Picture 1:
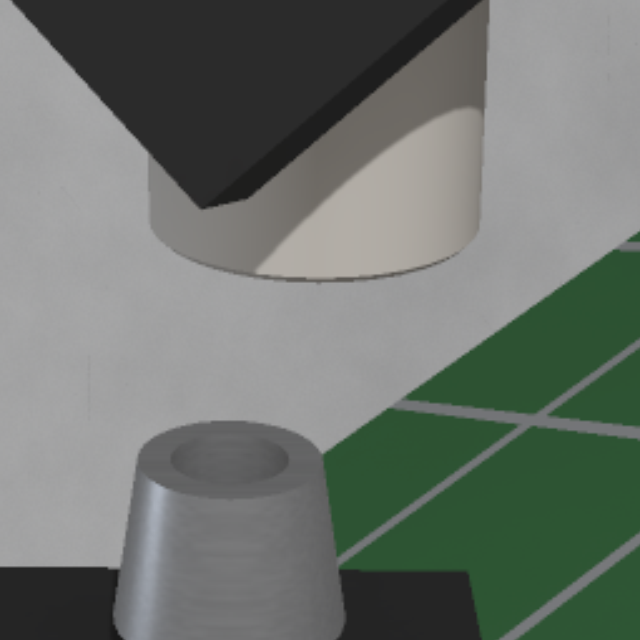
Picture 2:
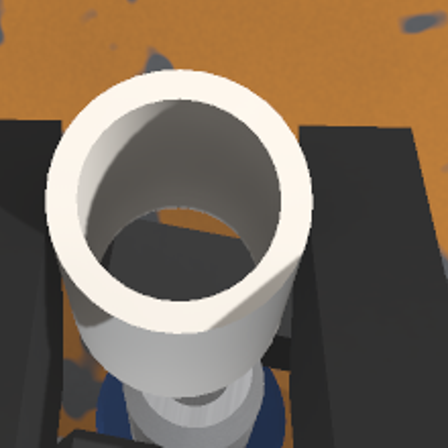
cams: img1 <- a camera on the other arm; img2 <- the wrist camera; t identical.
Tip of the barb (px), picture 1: (229, 458)
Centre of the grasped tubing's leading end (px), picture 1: (313, 226)
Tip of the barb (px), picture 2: (194, 368)
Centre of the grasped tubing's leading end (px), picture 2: (177, 289)
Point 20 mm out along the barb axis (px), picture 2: (198, 320)
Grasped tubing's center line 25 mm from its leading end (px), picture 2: (178, 203)
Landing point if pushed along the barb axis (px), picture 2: (177, 313)
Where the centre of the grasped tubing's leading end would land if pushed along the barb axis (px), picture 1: (309, 440)
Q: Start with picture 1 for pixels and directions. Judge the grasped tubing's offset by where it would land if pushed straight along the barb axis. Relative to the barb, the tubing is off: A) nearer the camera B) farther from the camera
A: B
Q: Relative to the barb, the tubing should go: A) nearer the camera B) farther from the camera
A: A
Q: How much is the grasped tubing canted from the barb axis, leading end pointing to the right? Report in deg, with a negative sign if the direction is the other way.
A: 0.0
